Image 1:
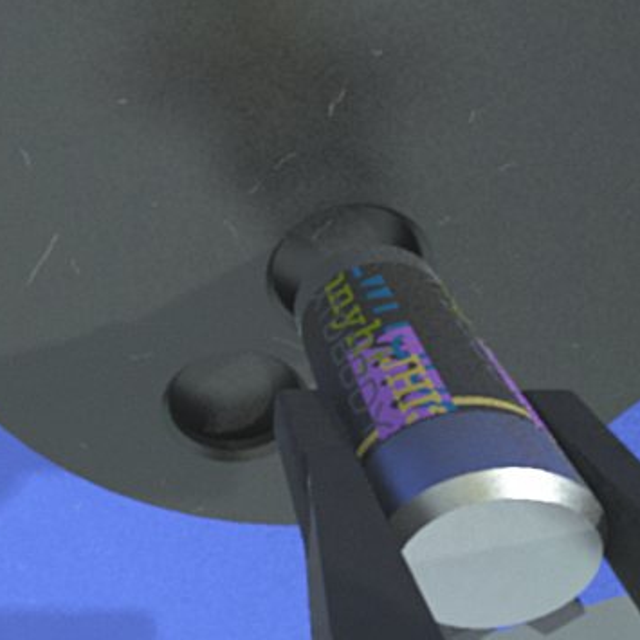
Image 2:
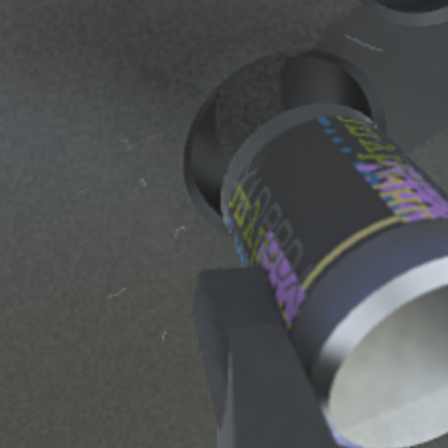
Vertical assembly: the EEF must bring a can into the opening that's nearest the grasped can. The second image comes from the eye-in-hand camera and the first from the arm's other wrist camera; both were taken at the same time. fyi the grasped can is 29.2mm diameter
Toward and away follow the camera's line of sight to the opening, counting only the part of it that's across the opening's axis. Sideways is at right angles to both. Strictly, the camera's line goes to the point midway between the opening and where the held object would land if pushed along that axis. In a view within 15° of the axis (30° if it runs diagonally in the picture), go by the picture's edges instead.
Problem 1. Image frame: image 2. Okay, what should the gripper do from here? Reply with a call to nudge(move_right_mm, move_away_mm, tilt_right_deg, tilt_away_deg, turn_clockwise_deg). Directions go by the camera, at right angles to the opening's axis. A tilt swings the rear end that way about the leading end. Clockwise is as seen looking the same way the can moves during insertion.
nudge(0.7, -1.1, 0, 0, 0)
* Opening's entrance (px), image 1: [349, 276]
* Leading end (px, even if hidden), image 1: [363, 298]
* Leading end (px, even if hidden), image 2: [304, 181]
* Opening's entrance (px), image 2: [288, 151]
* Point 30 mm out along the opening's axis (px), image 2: [351, 239]
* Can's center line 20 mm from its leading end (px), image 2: [347, 243]
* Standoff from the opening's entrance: 9 mm
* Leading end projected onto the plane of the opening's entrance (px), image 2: [288, 158]
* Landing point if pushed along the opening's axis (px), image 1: [349, 271]
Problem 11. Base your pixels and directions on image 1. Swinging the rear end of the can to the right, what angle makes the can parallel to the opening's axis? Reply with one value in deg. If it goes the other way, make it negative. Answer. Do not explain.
0
